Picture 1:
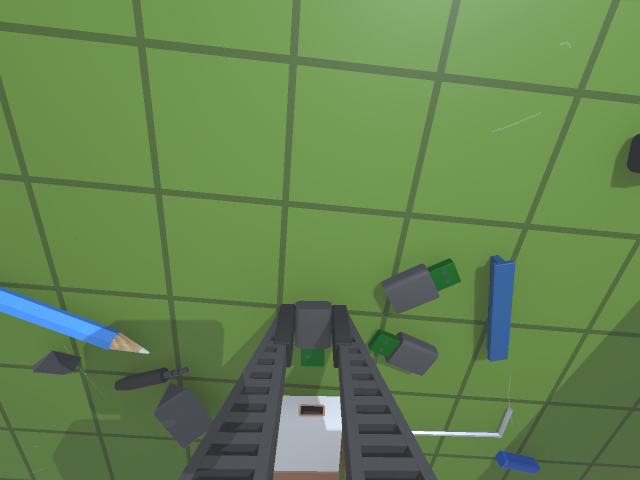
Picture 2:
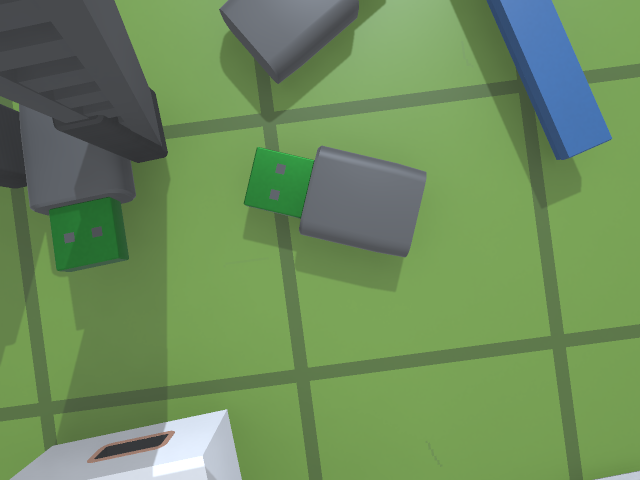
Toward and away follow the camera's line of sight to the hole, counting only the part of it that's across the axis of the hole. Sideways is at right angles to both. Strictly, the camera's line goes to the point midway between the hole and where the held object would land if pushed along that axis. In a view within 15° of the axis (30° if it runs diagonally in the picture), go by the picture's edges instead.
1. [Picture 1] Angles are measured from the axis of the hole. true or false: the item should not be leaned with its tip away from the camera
false
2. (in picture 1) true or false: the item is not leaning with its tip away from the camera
true
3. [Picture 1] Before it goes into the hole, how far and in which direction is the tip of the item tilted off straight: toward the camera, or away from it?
7° toward the camera
